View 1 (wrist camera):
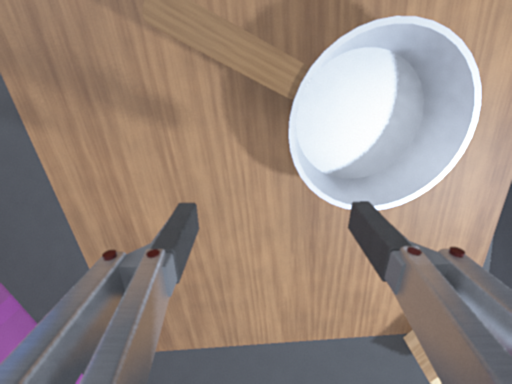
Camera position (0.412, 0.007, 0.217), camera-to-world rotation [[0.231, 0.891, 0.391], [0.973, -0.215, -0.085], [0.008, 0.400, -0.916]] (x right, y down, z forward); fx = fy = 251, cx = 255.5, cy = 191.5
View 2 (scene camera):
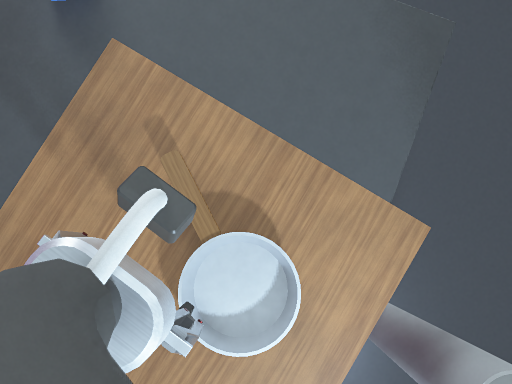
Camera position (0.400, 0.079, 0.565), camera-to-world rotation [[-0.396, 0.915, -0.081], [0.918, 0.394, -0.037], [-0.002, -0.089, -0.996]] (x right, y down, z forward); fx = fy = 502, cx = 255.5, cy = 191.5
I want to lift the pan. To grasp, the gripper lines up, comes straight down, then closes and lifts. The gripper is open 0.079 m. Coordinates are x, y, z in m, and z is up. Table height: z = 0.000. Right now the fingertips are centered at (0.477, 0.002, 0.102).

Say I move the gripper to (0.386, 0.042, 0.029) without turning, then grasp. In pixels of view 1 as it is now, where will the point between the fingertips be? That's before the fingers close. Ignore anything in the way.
(297, 24)

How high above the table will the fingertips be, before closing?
0.029 m

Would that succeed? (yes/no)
no

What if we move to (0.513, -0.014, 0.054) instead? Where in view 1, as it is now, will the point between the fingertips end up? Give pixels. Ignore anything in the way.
(257, 231)

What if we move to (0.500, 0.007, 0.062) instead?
(283, 214)
